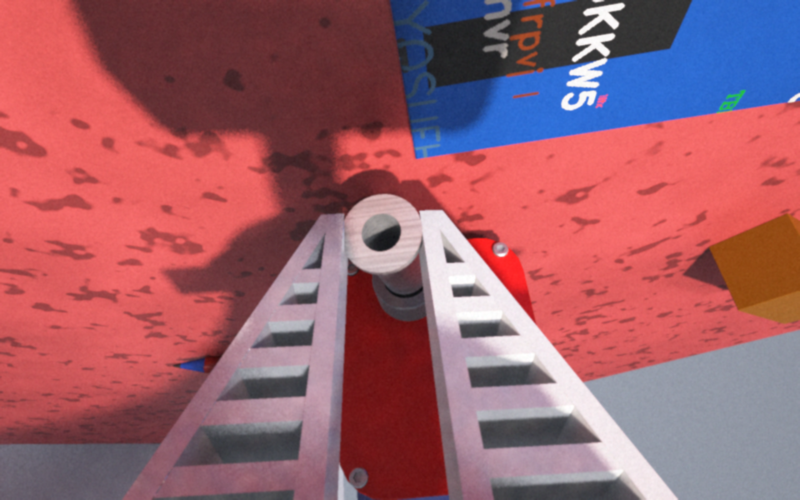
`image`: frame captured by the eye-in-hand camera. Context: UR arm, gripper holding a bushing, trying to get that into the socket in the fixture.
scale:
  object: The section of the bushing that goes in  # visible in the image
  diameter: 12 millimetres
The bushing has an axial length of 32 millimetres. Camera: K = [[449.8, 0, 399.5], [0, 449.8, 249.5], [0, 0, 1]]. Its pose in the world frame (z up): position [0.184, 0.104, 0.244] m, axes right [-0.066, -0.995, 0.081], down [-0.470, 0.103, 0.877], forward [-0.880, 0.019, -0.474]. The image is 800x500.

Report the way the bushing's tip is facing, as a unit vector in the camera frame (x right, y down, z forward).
[0.16, 0.29, 0.94]
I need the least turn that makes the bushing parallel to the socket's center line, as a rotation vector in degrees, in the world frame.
[-1, 10, -3]
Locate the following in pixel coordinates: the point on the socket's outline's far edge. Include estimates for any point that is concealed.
(400, 257)
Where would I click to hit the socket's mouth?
(405, 276)
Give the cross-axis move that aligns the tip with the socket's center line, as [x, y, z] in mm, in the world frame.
[0.0, 0.2, -1.1]
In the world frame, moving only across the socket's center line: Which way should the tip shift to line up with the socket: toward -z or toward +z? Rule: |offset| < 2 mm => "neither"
neither
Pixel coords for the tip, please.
(404, 271)
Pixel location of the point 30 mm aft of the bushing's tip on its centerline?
(382, 234)
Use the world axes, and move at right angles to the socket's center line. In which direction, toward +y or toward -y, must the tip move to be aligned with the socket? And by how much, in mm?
+y, 0.2 mm
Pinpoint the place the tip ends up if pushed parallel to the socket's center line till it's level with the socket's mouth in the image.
(407, 280)
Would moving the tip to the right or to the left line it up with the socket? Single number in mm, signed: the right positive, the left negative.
-0.1
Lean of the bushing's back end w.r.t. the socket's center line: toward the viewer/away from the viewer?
Toward
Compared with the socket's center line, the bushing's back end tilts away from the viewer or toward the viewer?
Toward
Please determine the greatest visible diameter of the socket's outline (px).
46 px
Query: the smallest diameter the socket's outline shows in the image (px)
41 px
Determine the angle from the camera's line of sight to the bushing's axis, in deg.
16.6 degrees
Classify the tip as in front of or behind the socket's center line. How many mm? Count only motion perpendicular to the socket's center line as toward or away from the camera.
In front, 1.2 mm
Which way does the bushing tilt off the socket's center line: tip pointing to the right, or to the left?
Right
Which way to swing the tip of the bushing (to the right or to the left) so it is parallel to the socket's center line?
Left
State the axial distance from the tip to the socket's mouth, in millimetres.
5.5 mm
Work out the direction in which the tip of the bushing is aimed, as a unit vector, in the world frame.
[-0.98, -0.11, -0.18]
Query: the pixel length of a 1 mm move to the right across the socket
3.6
